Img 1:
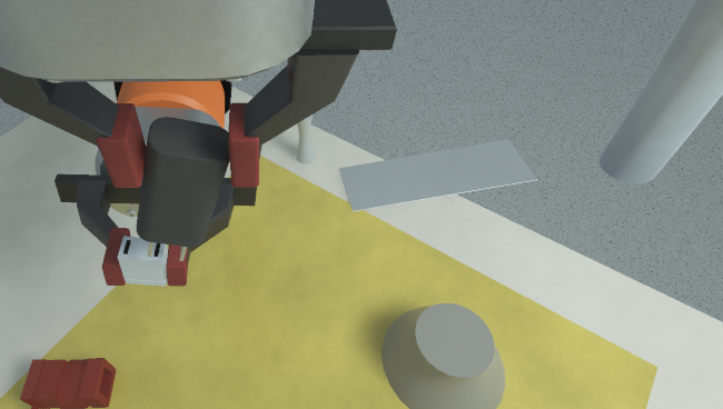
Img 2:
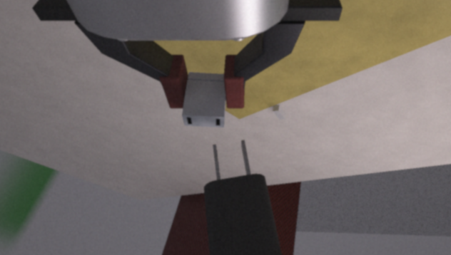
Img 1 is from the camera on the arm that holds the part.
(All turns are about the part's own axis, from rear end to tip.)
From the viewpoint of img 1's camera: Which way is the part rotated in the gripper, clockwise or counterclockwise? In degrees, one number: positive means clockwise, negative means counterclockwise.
0
